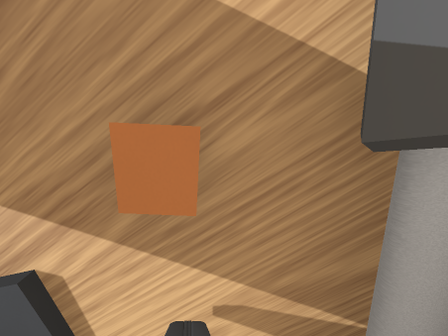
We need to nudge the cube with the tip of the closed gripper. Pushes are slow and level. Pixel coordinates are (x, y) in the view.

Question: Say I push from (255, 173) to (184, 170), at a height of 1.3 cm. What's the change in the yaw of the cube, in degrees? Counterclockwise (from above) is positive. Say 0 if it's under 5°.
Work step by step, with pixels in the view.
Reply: In the view, it goes mostly left.
The center of mass is at (161, 168).
The push's line passes through the center of mass.
Pushing left, through the center of mass, slides it with almost no turn.
Answer: 0
